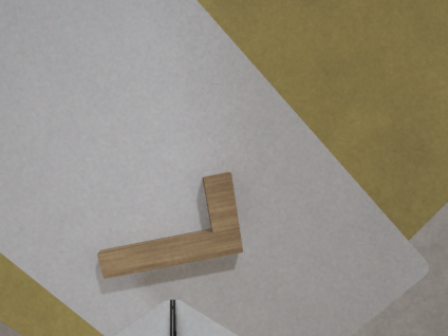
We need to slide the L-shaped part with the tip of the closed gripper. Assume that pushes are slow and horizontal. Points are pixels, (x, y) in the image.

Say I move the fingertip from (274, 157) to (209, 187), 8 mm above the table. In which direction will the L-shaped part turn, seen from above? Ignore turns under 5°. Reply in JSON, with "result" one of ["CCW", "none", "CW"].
{"result": "CCW"}
